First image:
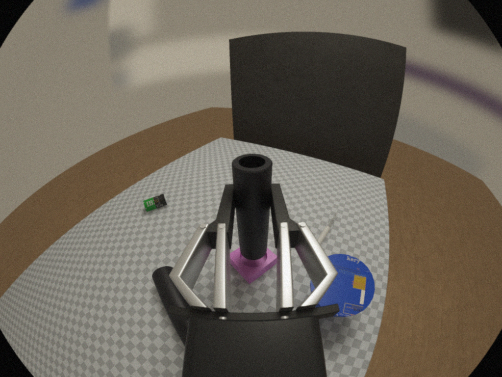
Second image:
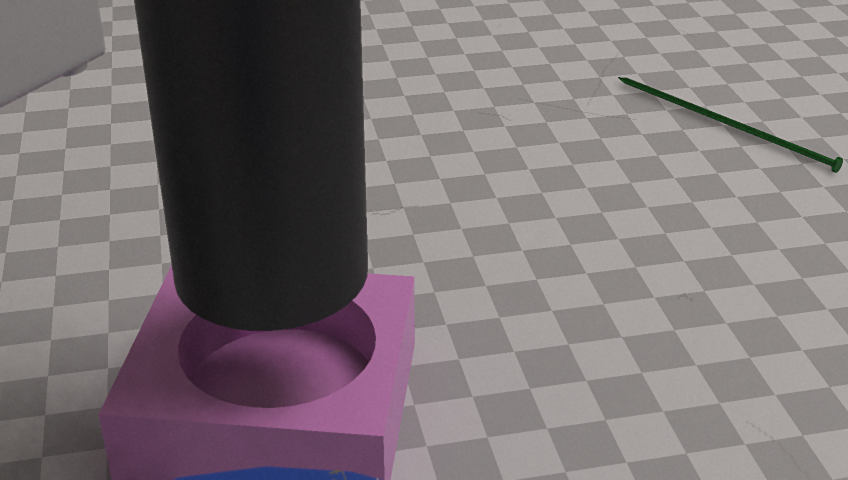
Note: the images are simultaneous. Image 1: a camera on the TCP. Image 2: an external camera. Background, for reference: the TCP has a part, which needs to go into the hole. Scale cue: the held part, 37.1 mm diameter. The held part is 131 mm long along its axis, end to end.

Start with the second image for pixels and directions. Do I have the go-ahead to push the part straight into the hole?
Yes. It's lined up and straight, so slide it straight in.
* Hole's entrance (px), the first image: x=253, y=255
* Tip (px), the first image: x=253, y=248
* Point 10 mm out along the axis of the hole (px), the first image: x=253, y=251
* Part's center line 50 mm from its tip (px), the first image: x=253, y=224
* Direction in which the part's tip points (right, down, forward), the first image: [0.02, 0.82, 0.58]
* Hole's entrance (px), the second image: x=277, y=341
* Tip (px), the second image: x=271, y=271
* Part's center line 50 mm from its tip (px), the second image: x=251, y=30
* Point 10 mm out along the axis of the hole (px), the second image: x=274, y=301
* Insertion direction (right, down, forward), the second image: [0.00, 0.83, 0.56]
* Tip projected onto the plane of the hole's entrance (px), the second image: x=277, y=341
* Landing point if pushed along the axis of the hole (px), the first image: x=253, y=255
